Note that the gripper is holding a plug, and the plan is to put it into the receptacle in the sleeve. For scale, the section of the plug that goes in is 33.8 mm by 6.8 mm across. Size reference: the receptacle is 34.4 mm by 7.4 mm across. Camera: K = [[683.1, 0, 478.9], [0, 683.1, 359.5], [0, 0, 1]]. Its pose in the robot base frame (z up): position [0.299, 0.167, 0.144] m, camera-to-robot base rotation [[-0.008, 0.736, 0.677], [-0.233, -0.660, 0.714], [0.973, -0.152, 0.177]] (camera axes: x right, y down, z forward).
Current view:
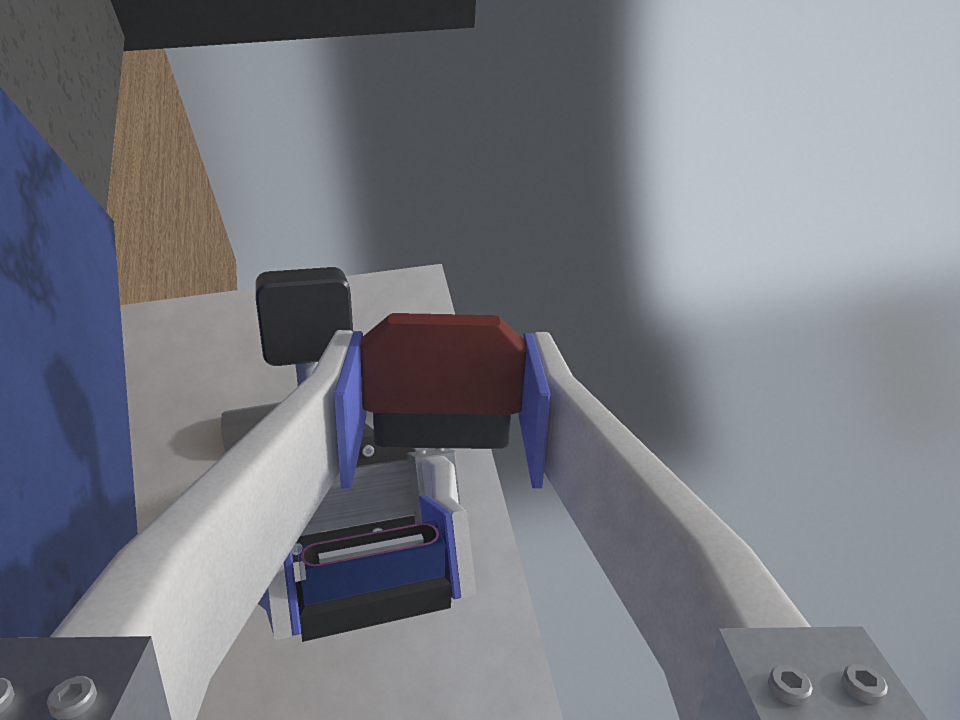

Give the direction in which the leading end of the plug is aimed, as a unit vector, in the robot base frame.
[0.95, -0.29, -0.10]
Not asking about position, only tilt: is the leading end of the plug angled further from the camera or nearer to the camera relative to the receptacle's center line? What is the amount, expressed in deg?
1° nearer
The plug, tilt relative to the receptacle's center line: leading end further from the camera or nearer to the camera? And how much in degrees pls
1° nearer
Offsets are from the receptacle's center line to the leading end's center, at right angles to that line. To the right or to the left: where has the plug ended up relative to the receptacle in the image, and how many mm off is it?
To the right, 18.1 mm
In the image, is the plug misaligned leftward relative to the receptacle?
No
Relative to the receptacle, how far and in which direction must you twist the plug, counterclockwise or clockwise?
Twist it 16° counterclockwise.
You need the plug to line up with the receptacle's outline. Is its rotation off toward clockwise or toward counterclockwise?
It's off toward clockwise.
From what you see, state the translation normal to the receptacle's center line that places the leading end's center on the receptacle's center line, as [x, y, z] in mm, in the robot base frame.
[-2.2, -1.4, -18.4]
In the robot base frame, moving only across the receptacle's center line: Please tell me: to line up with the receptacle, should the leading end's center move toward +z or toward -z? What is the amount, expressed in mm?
18.4 mm -z
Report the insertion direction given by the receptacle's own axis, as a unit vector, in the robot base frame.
[0.96, -0.28, -0.09]
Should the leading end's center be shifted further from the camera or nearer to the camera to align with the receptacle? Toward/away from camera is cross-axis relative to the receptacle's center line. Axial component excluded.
nearer
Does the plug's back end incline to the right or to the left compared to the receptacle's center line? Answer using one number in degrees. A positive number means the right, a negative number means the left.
1
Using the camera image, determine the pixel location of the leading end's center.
(441, 441)
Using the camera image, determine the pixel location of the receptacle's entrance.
(371, 543)
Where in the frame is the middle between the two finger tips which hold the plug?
(443, 374)
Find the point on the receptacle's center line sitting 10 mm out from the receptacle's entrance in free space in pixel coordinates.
(370, 512)
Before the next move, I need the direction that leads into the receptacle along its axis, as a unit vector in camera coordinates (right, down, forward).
[-0.03, 0.90, 0.43]
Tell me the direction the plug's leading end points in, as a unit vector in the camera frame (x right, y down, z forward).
[-0.04, 0.91, 0.42]
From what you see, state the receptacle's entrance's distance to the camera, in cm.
18.6 cm
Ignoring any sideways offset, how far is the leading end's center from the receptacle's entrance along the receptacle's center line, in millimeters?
28.0 mm
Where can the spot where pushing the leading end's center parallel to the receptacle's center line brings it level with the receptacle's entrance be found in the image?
(440, 530)
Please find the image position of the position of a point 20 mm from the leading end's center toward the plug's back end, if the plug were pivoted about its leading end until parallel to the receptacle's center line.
(442, 370)
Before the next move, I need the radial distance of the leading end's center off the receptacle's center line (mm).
18.6
